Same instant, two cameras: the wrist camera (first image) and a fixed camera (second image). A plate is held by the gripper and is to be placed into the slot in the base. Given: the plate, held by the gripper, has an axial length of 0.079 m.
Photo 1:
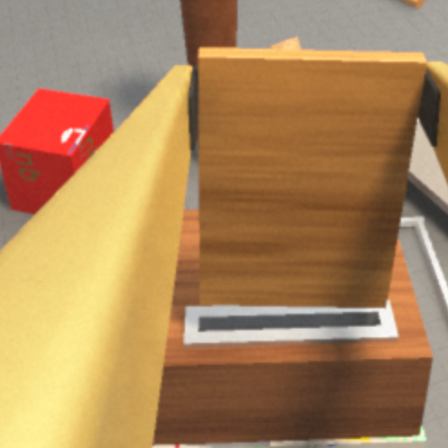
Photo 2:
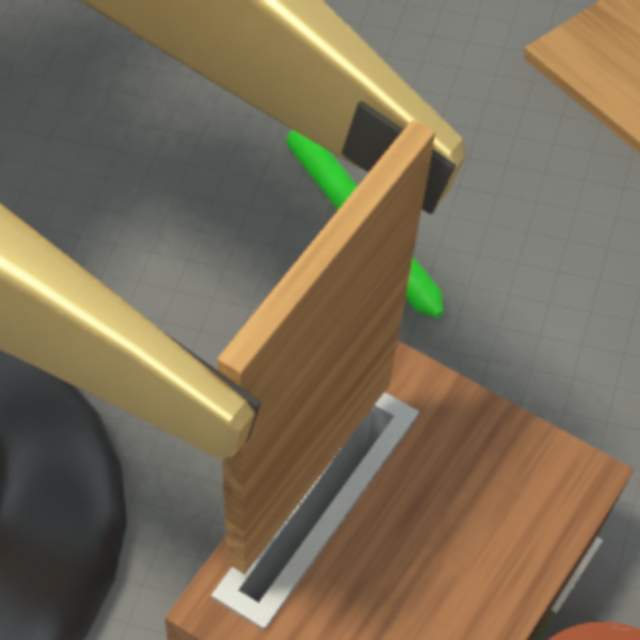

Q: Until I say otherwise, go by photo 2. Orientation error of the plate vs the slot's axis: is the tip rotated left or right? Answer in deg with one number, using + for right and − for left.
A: 0
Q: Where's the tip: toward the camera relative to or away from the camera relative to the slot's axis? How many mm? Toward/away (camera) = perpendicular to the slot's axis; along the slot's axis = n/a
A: 1 mm away
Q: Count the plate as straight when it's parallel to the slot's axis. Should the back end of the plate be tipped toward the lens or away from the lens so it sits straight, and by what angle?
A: Away from the lens, 2°
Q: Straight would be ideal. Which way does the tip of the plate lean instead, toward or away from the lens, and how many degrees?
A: Away from the lens, 2°
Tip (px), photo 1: [292, 301]
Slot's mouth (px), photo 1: [289, 321]
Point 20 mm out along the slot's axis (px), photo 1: [290, 271]
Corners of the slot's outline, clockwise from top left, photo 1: [198, 316], [378, 311], [381, 325], [198, 331]
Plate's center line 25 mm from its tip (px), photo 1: [297, 234]
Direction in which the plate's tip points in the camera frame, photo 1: [-0.03, 0.88, 0.48]
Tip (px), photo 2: [310, 473]
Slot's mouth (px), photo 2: [318, 500]
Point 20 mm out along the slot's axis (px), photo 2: [323, 454]
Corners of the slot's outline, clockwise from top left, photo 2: [373, 404], [394, 415], [258, 603], [237, 590]
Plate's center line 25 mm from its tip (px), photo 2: [315, 414]
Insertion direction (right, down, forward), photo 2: [0.03, 0.40, 0.92]
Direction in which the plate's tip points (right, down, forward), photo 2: [0.04, 0.36, 0.93]
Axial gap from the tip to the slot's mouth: 11 mm
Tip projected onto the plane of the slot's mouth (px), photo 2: [307, 497]
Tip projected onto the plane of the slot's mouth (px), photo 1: [291, 327]
